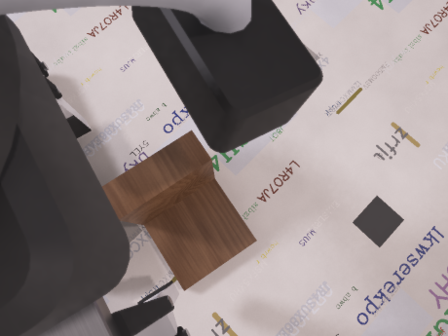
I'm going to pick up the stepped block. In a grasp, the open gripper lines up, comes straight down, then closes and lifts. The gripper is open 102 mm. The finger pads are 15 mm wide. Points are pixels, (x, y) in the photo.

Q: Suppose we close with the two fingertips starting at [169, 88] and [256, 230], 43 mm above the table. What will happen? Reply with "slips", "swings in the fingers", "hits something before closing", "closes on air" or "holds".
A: holds
